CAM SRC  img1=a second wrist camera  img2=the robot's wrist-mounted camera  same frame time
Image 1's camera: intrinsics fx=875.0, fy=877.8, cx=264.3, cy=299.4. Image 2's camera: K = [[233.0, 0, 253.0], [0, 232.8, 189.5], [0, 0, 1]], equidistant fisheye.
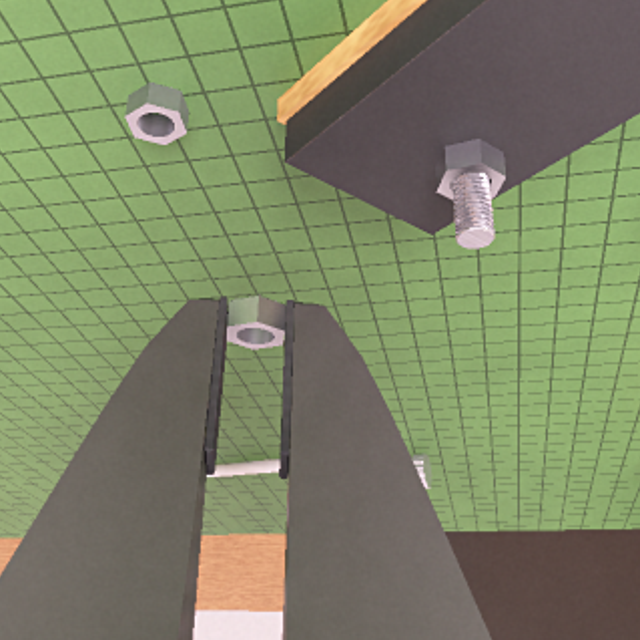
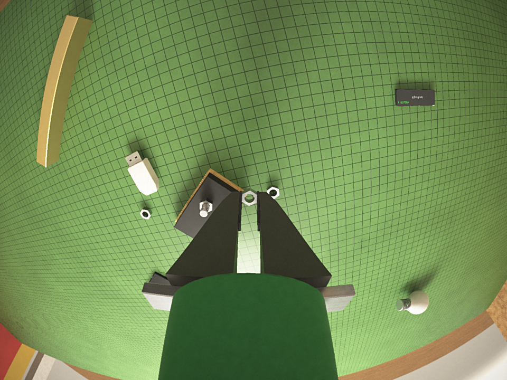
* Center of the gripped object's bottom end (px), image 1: (257, 308)
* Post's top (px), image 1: (475, 239)
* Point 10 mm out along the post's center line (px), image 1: (480, 295)
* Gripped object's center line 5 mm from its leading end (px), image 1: (255, 335)
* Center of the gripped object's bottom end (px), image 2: (249, 195)
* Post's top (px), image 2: (203, 213)
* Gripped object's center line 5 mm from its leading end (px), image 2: (249, 198)
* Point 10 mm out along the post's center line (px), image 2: (201, 221)
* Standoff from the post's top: 4.2 mm
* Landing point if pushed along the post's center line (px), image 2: (249, 192)
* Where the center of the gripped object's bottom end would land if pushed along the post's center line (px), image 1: (258, 287)
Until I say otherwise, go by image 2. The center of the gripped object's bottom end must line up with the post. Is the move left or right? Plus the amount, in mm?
29.1 mm left
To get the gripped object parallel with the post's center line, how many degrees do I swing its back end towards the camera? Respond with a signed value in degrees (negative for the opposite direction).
-2
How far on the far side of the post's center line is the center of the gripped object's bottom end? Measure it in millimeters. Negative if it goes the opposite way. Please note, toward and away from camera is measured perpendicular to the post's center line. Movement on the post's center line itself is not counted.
-24.5
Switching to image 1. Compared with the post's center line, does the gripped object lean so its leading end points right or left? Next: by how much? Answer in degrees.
1 degree right
